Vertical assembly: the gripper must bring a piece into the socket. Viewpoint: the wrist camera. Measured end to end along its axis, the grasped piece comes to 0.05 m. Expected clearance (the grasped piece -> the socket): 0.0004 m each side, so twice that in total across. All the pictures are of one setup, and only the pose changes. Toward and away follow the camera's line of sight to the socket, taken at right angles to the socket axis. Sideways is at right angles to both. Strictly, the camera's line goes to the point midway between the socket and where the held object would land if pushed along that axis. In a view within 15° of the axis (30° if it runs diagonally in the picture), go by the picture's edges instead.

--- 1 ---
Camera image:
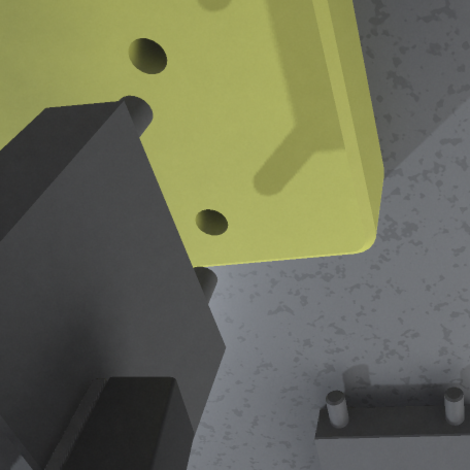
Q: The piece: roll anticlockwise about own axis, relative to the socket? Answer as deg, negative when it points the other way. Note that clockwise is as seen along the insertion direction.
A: -0.7

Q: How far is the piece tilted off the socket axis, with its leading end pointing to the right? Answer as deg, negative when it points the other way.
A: 0.0

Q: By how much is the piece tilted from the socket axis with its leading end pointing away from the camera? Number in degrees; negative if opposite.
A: -0.4

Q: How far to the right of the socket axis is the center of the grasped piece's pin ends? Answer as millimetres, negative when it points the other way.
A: 3.0
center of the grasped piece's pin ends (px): [173, 199]

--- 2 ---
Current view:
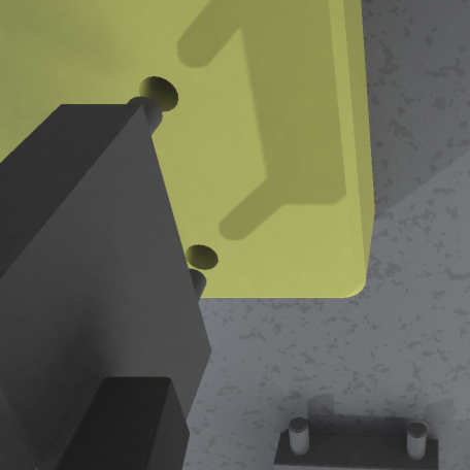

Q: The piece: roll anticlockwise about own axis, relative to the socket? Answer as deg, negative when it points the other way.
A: 0.0

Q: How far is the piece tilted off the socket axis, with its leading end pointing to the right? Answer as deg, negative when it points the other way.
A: 0.0

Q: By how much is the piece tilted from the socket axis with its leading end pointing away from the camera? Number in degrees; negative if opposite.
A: 0.0

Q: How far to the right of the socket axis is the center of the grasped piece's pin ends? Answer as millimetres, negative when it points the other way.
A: 0.0
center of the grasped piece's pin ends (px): [171, 201]

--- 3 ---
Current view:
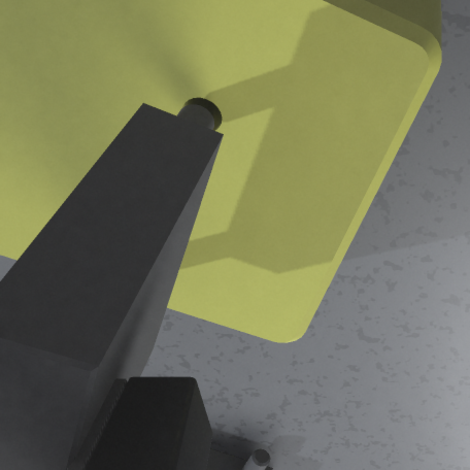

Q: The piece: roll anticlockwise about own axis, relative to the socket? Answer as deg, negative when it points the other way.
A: 0.0

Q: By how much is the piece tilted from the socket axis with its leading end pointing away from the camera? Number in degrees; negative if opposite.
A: -0.4

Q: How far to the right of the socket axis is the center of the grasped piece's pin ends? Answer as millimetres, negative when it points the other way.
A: -0.3
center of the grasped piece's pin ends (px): [173, 199]

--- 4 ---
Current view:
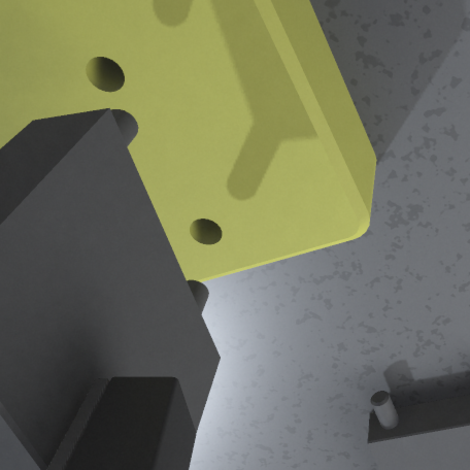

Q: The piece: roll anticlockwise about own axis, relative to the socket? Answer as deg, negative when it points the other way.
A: -9.6

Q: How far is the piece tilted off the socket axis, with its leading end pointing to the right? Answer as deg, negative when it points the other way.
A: 0.0

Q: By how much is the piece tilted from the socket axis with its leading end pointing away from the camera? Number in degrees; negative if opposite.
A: 2.2

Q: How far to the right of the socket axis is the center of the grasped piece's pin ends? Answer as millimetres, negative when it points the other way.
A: 4.5
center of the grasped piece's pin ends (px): [161, 213]

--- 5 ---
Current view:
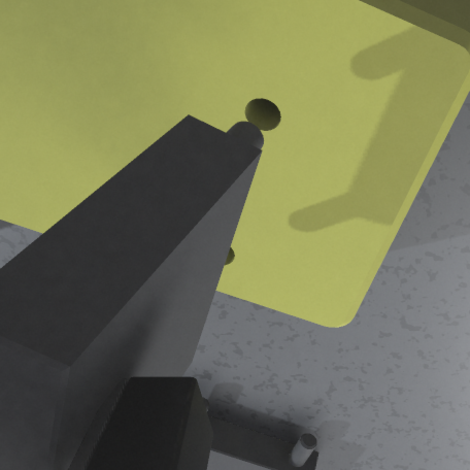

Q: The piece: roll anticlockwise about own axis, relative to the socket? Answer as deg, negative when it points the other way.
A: -0.3

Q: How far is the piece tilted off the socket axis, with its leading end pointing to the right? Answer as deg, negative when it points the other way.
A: 8.6
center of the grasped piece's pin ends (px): [224, 214]
